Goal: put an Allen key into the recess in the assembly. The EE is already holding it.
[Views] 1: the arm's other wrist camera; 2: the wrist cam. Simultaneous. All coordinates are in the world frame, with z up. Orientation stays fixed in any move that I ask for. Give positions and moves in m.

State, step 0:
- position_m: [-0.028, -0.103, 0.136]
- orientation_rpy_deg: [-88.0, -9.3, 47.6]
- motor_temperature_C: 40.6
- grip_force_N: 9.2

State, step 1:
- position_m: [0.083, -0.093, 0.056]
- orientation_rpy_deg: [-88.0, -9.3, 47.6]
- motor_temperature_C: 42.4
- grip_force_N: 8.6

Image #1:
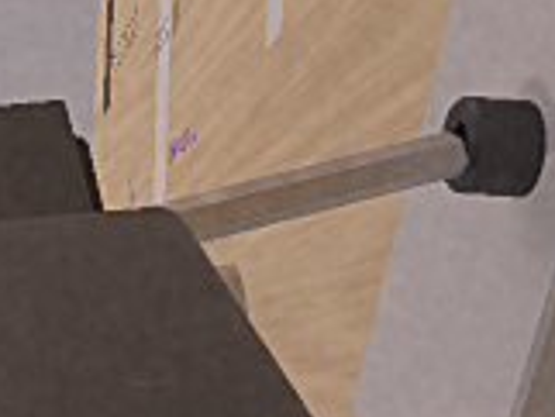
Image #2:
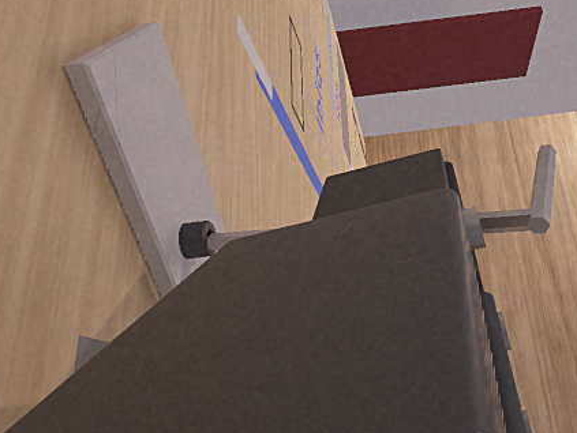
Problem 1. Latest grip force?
8.6 N

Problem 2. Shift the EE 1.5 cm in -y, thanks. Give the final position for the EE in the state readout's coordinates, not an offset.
[0.083, -0.108, 0.056]
